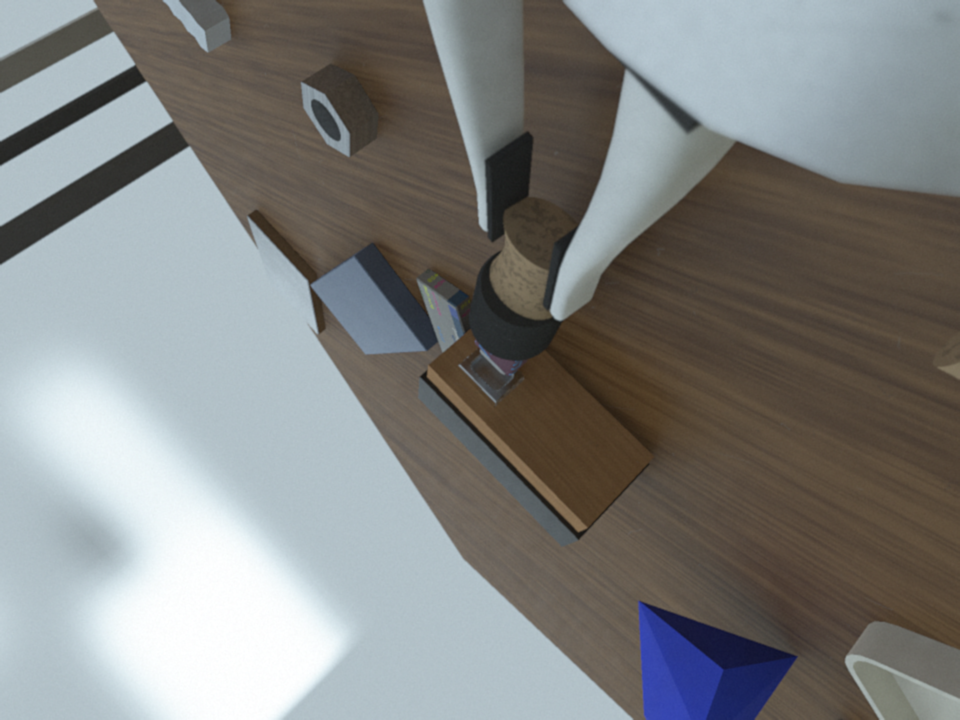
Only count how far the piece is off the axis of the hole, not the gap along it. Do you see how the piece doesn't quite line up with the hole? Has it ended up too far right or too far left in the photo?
It's ended up too far right.

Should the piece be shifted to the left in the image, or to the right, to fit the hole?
It should be shifted to the left.

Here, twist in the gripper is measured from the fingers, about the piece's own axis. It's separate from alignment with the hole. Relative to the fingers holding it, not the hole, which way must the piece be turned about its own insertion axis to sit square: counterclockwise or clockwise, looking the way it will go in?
Clockwise

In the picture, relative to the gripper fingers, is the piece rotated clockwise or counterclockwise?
It's rotated counterclockwise.
